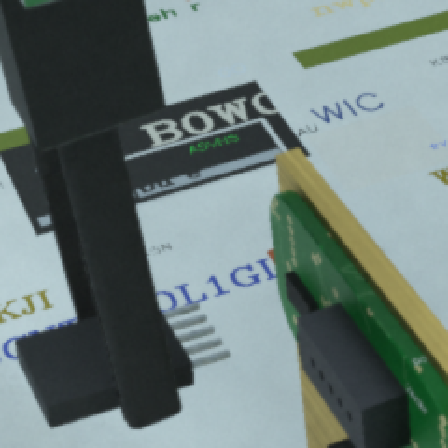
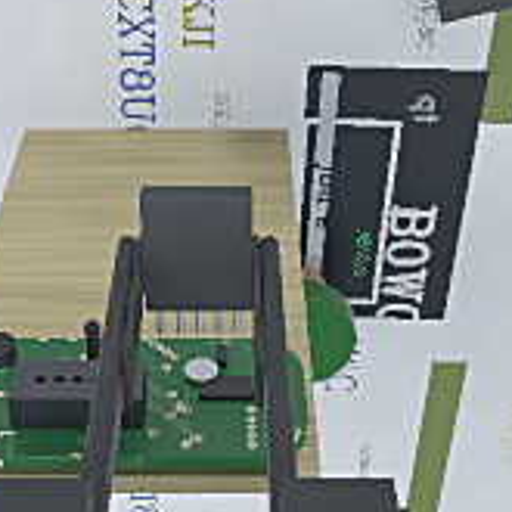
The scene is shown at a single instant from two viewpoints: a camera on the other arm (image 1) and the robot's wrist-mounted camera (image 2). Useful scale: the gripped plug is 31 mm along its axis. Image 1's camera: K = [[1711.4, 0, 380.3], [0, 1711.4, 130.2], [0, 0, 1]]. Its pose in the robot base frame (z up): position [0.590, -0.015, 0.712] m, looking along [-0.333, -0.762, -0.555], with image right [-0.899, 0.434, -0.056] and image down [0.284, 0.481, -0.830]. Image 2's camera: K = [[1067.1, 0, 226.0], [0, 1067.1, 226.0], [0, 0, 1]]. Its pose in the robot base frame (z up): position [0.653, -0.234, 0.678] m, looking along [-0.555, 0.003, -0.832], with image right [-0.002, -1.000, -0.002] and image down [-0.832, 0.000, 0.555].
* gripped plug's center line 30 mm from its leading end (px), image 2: (196, 198)

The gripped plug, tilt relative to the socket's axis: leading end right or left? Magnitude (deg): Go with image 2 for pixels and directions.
0°
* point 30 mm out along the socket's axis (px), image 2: (64, 247)
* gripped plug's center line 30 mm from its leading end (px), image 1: (38, 381)

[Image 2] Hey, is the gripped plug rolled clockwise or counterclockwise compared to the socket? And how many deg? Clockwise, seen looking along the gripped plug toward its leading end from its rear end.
0°
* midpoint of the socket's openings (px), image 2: (77, 378)
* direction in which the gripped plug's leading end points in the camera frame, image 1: [0.90, -0.24, 0.37]
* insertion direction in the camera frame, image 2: [0.00, 0.83, 0.55]
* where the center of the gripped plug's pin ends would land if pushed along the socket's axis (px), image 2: (200, 377)
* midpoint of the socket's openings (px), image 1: (330, 388)

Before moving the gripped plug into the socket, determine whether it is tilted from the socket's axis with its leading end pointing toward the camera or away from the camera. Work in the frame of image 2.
away
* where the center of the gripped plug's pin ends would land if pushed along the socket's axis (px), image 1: (274, 308)

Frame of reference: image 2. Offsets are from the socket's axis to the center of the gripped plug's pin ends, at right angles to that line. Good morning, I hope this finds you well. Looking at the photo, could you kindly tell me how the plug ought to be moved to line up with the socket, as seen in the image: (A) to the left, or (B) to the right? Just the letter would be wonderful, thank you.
A

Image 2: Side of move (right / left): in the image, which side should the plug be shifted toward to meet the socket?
Left
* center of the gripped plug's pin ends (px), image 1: (213, 329)
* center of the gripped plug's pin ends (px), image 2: (199, 332)

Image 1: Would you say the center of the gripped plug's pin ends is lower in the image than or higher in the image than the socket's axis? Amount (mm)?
higher, 15 mm

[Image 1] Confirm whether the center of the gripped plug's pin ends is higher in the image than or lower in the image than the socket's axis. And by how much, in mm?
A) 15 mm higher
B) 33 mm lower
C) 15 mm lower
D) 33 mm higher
A
